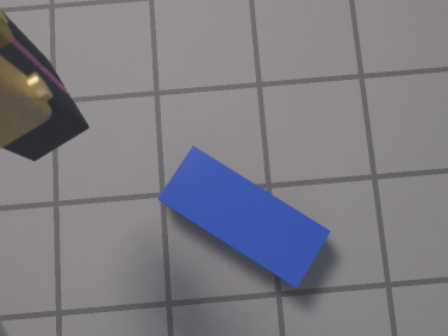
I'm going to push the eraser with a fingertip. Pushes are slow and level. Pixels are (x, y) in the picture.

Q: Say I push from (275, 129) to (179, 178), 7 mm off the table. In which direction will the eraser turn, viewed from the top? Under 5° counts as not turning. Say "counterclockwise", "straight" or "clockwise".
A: counterclockwise
